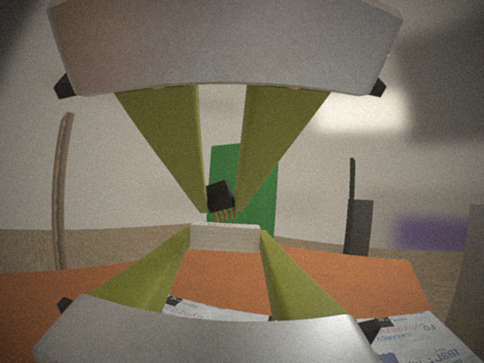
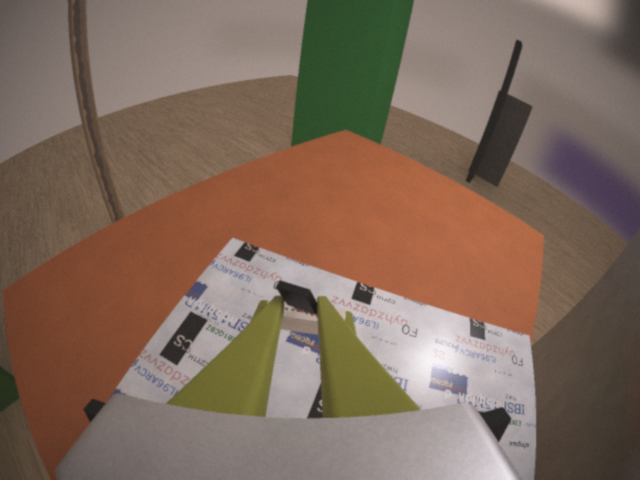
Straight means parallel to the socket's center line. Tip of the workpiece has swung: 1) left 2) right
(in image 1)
2

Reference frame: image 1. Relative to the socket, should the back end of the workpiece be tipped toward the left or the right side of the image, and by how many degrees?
Toward the right side, 22 degrees

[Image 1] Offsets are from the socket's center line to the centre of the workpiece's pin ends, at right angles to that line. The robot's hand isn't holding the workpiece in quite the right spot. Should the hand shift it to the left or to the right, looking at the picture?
It should shift it to the left.

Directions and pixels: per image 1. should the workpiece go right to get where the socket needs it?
no

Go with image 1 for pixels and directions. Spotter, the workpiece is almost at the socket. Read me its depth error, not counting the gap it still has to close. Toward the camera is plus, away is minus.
+4 mm

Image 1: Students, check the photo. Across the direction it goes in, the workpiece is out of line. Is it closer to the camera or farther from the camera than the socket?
Closer

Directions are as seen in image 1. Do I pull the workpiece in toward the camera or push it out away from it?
Push it out away from the camera, 4 mm.
